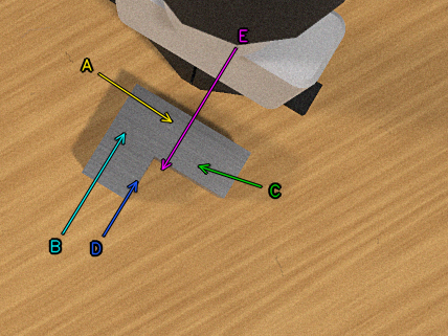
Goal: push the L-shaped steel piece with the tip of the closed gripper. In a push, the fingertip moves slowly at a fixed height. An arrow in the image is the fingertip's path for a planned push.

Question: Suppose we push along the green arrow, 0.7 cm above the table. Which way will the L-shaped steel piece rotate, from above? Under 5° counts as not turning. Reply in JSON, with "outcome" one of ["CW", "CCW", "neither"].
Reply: {"outcome": "neither"}
